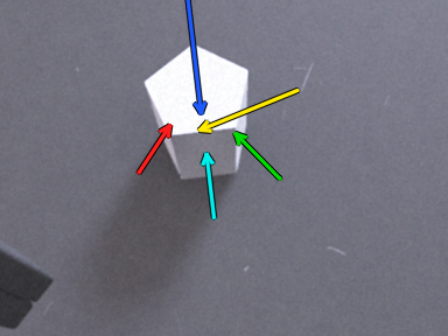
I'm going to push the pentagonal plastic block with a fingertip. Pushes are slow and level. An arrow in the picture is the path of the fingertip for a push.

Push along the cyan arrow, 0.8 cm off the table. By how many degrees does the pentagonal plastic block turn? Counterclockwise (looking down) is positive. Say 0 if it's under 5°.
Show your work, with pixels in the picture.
The push goes from [214, 217] to [206, 154].
In the picture, it goes mostly up.
The center of mass is at [202, 118]. Projected to the push's height, it's at [204, 134].
The push's line passes through the center of mass.
Pushing up, through the center of mass, slides it with almost no turn.
Answer: 0
